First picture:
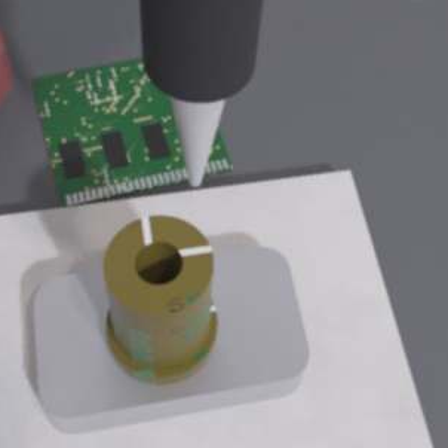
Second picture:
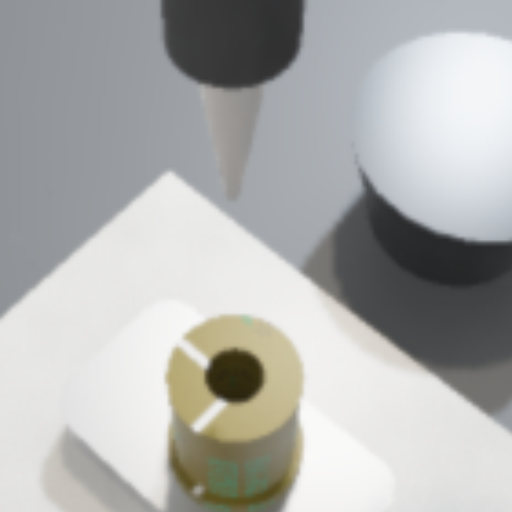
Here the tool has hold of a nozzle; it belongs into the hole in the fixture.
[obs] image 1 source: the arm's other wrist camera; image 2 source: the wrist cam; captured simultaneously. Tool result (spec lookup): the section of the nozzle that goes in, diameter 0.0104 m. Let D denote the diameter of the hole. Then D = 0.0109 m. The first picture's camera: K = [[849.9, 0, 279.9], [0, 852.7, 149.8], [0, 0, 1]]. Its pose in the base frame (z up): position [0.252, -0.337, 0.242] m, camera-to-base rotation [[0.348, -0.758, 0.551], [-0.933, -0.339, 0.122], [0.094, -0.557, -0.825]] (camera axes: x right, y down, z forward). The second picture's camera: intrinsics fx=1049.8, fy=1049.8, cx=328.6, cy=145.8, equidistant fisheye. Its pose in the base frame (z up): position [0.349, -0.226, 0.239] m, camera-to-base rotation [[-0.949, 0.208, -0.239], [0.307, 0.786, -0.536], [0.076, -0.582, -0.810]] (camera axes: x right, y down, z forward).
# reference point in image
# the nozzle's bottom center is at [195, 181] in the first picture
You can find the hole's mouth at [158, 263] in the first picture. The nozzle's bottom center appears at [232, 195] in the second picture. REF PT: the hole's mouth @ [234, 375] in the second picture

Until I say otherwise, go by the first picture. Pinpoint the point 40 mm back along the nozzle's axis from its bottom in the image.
[200, 33]
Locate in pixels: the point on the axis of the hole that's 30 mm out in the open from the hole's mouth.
[155, 194]
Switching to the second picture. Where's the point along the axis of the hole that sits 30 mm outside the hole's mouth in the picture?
[234, 298]
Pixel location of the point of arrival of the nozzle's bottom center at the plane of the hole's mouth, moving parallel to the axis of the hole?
[233, 327]
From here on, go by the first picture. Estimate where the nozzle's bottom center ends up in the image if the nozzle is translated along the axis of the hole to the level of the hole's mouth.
[192, 286]
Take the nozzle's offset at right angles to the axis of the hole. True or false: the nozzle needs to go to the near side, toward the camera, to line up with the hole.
False
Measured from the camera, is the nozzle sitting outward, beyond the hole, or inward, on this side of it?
Inward
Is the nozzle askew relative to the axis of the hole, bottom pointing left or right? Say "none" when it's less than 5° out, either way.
none
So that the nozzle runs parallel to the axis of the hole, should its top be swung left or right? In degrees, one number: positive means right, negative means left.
-0.4
